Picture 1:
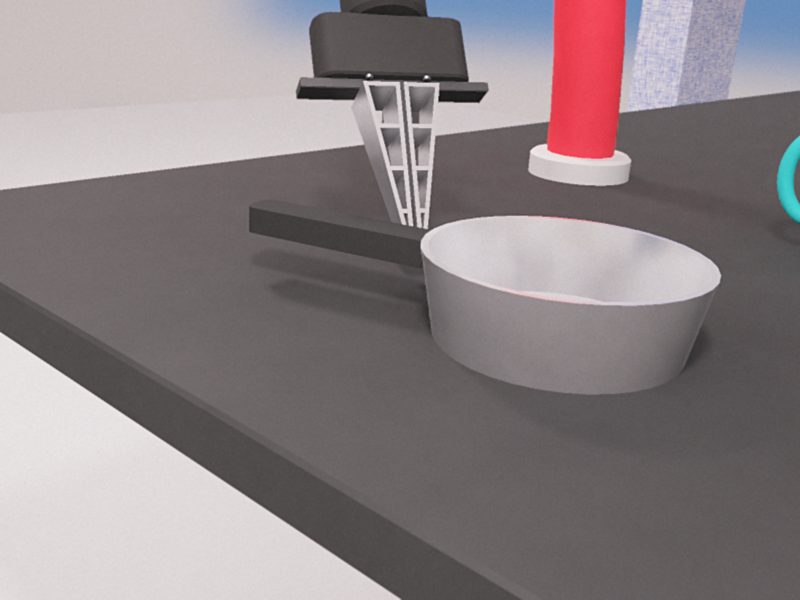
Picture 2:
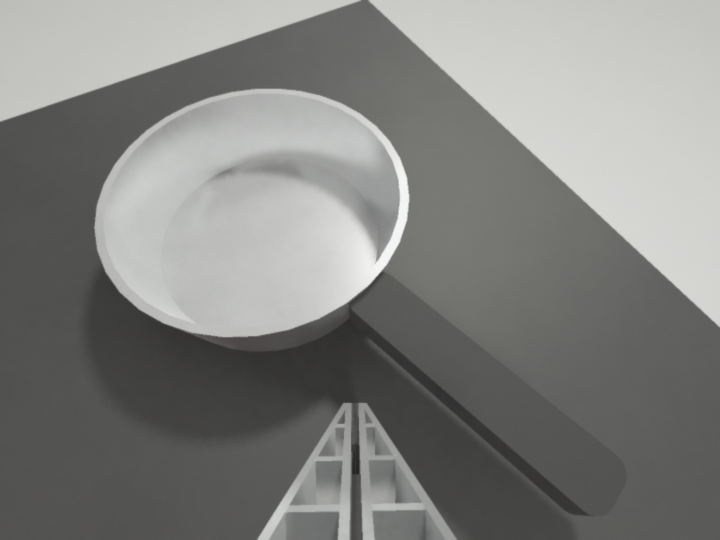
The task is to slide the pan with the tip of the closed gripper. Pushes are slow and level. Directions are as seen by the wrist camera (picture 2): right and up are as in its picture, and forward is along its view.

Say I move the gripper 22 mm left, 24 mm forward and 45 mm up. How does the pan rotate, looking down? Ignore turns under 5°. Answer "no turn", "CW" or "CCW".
no turn

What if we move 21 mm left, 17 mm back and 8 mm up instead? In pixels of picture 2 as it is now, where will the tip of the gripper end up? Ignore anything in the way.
(294, 410)
